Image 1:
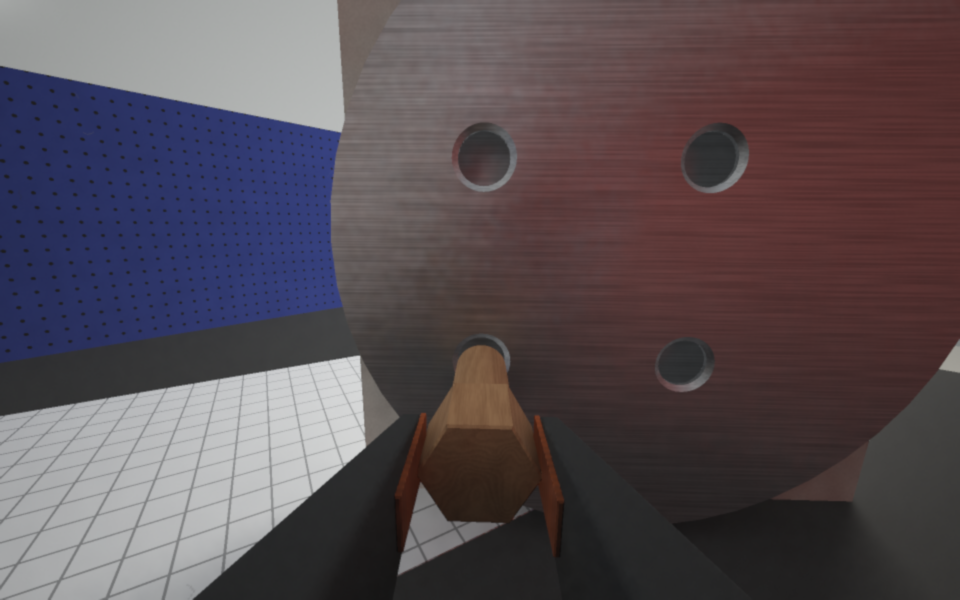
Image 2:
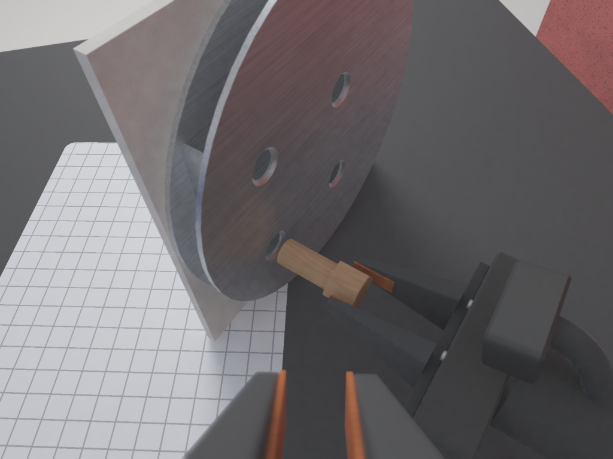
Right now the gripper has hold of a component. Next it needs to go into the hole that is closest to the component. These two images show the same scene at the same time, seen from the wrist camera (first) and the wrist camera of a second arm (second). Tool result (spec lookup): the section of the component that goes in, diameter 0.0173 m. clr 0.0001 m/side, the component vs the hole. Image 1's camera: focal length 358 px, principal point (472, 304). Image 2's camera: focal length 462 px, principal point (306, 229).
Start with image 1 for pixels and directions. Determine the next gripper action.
It's lined up and straight, so slide it straight in.
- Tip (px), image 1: (481, 368)
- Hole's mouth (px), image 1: (481, 361)
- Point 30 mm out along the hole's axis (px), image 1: (480, 399)
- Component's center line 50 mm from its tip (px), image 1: (479, 459)
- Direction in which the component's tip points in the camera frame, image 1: [0.03, -0.22, 0.98]
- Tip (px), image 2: (285, 251)
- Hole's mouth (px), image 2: (275, 246)
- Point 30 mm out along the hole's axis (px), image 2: (315, 268)
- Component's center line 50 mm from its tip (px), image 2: (354, 289)
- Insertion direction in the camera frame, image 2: [-0.83, -0.43, 0.35]
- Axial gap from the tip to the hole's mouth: 7.3 mm
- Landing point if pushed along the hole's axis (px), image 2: (275, 246)
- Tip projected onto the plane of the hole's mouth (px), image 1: (481, 360)
